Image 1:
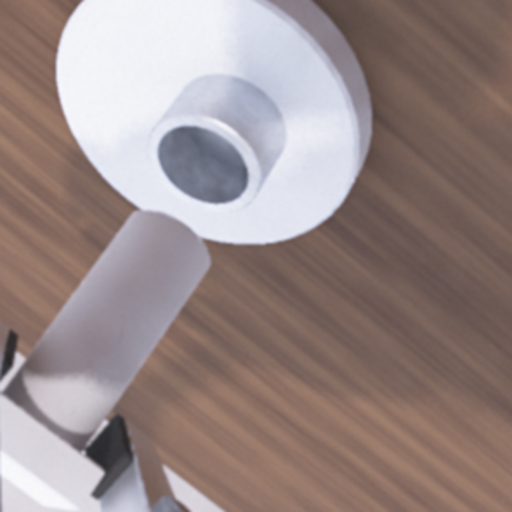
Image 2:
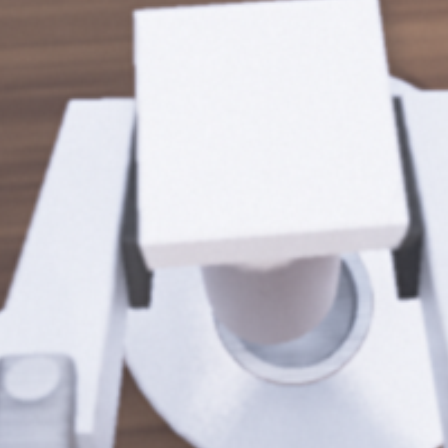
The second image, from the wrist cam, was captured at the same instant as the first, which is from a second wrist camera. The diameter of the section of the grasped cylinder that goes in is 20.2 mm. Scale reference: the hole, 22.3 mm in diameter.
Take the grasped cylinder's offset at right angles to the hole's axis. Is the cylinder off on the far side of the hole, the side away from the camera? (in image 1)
Yes

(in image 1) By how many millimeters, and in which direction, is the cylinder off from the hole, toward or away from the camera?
3 mm away from the camera

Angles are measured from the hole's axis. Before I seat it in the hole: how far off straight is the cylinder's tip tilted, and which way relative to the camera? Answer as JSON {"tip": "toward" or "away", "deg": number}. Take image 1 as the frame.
{"tip": "toward", "deg": 12}

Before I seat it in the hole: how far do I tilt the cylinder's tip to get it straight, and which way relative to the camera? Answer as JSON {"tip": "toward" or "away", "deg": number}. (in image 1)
{"tip": "away", "deg": 12}

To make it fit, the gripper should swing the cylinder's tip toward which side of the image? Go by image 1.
Left
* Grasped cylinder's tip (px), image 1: (172, 237)
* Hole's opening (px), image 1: (201, 166)
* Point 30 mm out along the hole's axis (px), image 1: (140, 258)
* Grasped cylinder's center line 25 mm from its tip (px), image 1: (109, 327)
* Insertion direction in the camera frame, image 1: [0.51, -0.73, 0.46]
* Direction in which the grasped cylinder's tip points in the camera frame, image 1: [0.57, -0.78, 0.26]
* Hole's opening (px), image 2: (292, 300)
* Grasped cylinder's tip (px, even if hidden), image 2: (270, 280)
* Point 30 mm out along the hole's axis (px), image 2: (299, 287)
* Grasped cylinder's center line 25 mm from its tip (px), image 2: (269, 226)
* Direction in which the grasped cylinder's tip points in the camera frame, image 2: [-0.02, 0.46, 0.89]
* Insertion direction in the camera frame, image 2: [-0.05, 0.26, 0.96]
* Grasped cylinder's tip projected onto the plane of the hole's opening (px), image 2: (269, 289)
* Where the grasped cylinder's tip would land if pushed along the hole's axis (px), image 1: (209, 181)

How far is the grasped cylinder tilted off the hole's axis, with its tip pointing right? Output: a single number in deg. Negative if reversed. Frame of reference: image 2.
1

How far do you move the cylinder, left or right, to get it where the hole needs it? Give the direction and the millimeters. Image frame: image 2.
4 mm right

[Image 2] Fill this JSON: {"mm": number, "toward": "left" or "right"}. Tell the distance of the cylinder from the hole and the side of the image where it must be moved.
{"mm": 4, "toward": "right"}

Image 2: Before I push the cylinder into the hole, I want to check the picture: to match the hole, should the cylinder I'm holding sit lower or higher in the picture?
lower

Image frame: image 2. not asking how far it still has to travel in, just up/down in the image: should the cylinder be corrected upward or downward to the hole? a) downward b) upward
a
